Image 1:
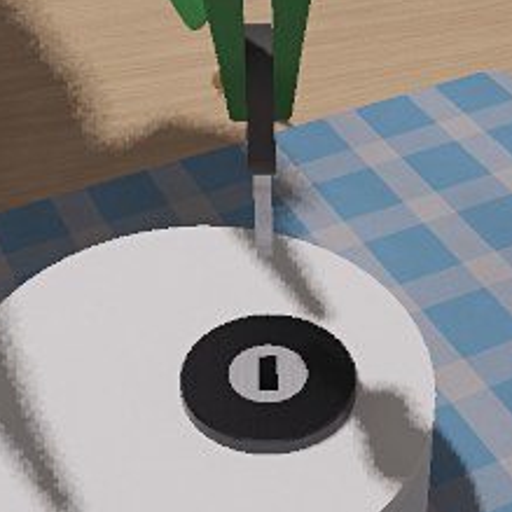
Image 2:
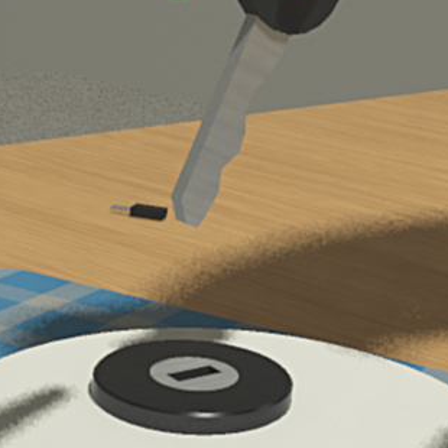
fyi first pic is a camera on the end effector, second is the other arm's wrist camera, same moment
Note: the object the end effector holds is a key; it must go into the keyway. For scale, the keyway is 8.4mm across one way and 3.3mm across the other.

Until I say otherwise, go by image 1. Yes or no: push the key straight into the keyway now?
No. Tilt the key's tail end 21° away from the camera, pivoting on its bottom. Move the key 4.5 mm towards the camera. Then push it straight in.
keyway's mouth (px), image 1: (267, 373)
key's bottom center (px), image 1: (264, 249)
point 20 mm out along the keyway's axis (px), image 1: (265, 286)
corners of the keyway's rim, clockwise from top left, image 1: (258, 356), (277, 355), (277, 390), (258, 391)
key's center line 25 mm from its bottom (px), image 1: (262, 168)
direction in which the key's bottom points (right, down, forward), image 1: [0.03, 0.56, 0.82]
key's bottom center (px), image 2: (186, 223)
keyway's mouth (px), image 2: (194, 373)
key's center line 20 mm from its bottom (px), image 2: (237, 101)
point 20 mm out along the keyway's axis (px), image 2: (207, 247)
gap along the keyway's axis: 24.1 mm
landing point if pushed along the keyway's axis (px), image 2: (170, 378)
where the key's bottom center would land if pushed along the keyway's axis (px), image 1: (267, 354)
